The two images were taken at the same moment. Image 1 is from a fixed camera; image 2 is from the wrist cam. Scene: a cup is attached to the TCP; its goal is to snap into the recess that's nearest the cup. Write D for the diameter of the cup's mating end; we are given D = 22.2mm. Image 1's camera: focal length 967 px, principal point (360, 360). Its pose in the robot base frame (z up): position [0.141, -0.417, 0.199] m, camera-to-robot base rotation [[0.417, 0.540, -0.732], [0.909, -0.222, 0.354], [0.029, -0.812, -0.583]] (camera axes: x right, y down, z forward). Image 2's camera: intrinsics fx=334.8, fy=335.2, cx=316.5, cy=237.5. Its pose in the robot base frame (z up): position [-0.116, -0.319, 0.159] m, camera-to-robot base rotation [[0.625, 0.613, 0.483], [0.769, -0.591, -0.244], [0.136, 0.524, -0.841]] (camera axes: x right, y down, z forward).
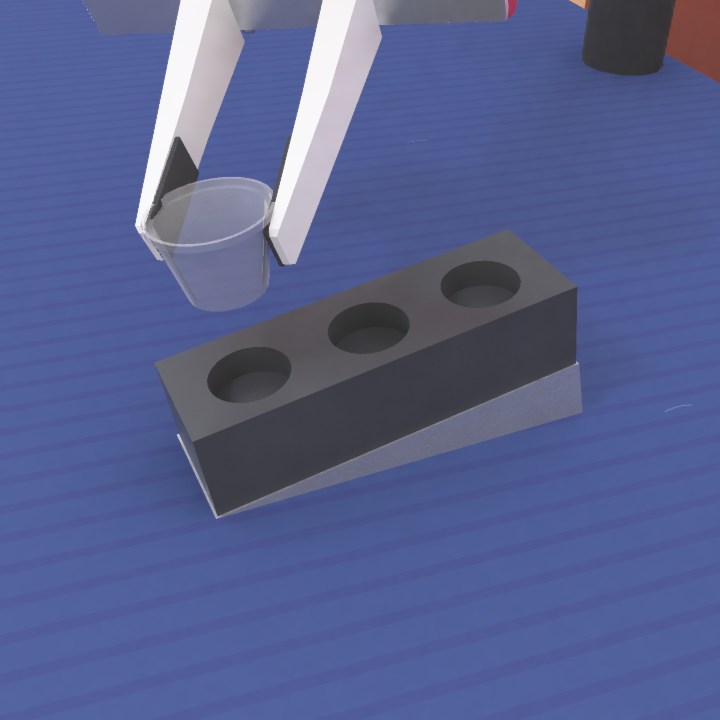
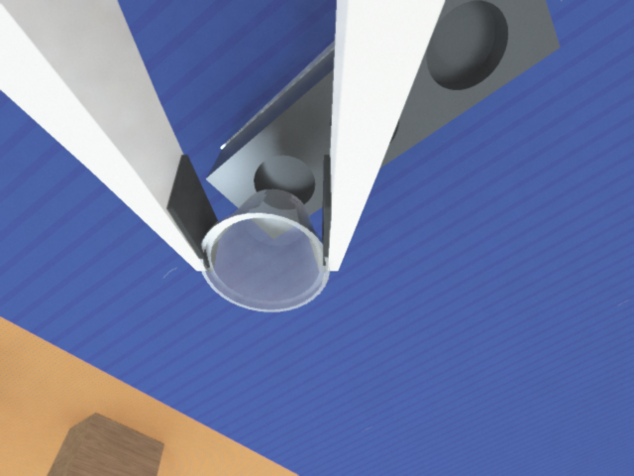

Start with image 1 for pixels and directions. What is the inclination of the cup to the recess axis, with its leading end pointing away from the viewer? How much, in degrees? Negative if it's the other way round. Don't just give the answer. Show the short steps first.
If it were straight, the cup would be seen about 56° from end-on
It's seen about 58° from end-on
Its tail end leans 58 - 56 = 2° away from the viewer, so its leading end points toward the viewer
Final answer: -2
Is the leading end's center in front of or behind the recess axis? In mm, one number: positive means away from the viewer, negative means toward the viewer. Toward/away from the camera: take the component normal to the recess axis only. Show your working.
Image 1: leading end at (228, 287), recess at (249, 374)
Image 2: leading end at (275, 219), recess at (284, 184)
Let g be the gap along the axis, d the offset away from image 1's camera, and s the offset to the right in image 1
s ≈ 0.7 mm
In image 1 it looks 24.0 mm out along the axis: 0.78 g + 0.63 d = 24.0
In image 2 it looks 11.7 mm out along the axis: 0.49 g - 0.67 d - 0.55 s = 11.7
Solving: g = 28.5 mm, d = 2.8 mm
Final answer: 2.8
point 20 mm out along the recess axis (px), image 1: (234, 318)
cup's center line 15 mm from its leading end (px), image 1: (216, 239)
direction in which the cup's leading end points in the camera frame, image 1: [0.14, 0.78, 0.61]
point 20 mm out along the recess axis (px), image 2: (280, 212)
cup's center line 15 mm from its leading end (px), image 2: (269, 247)
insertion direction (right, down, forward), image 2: [0.00, -0.62, 0.79]
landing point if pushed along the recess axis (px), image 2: (282, 177)
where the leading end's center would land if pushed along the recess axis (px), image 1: (249, 367)
